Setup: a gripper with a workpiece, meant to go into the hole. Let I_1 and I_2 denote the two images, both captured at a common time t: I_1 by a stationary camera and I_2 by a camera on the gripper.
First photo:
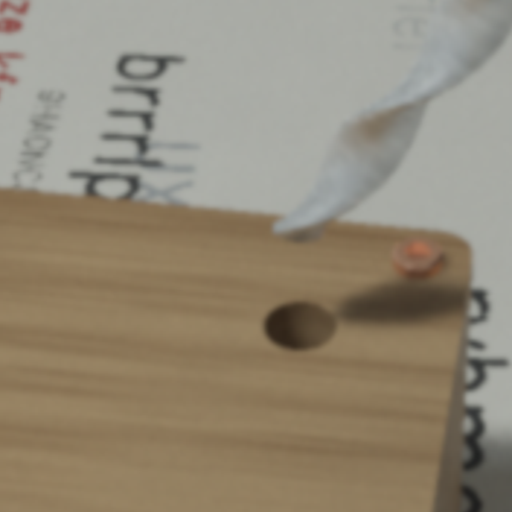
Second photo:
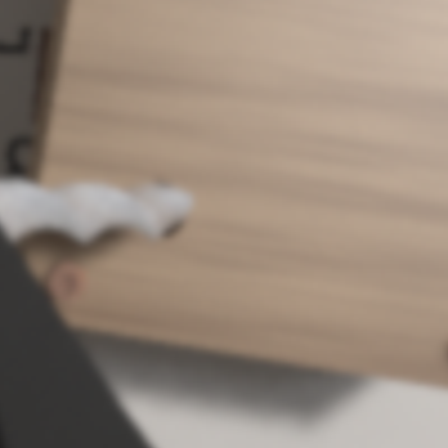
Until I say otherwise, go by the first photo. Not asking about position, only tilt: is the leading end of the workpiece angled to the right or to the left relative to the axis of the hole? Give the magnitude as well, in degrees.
33 degrees left
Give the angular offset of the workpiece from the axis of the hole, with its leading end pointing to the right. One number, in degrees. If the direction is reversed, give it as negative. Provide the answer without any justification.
-33
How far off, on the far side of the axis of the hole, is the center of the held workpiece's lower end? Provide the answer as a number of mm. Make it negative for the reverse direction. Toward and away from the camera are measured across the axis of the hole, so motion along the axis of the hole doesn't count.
0
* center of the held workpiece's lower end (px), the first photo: (298, 230)
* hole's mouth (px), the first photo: (300, 326)
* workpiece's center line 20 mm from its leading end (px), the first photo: (416, 88)
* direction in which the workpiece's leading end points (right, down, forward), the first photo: [-0.56, 0.65, 0.51]
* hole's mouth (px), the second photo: (158, 210)
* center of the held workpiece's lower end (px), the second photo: (171, 212)
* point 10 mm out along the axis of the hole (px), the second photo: (168, 212)
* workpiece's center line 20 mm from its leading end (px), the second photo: (94, 212)
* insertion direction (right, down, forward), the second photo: [0.07, -0.03, 1.00]
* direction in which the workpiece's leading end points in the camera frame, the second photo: [0.60, 0.00, 0.80]
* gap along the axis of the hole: 12 mm
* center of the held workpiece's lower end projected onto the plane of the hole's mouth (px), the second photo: (159, 210)
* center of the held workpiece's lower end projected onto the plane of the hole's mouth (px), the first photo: (299, 326)
